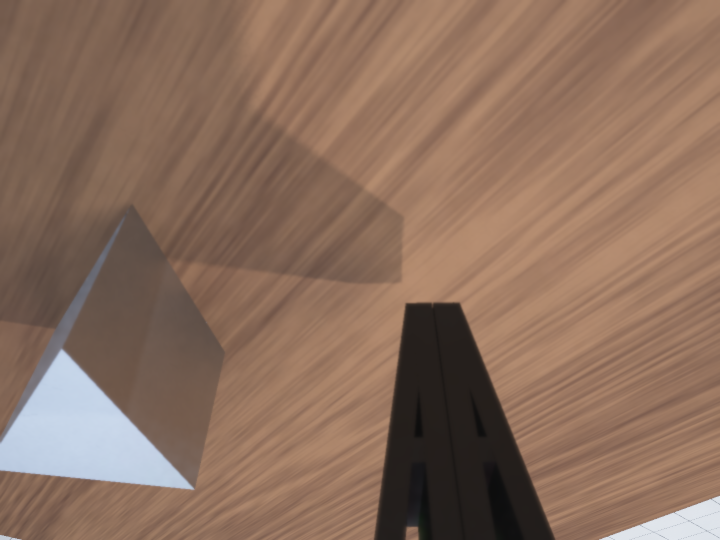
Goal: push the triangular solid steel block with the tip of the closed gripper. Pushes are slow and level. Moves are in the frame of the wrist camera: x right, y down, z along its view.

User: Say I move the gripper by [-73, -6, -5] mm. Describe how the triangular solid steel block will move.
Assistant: It slides, and turns counterclockwise by about 55° (seen from above).
